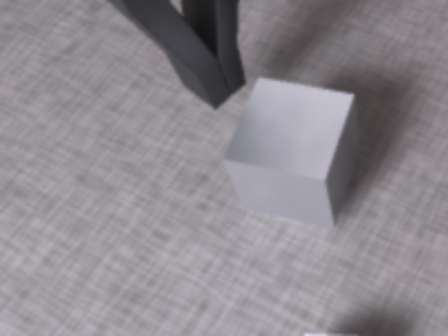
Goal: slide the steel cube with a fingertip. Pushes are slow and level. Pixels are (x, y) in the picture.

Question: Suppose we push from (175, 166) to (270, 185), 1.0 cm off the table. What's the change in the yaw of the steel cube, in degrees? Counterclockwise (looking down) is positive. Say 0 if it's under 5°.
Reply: 20
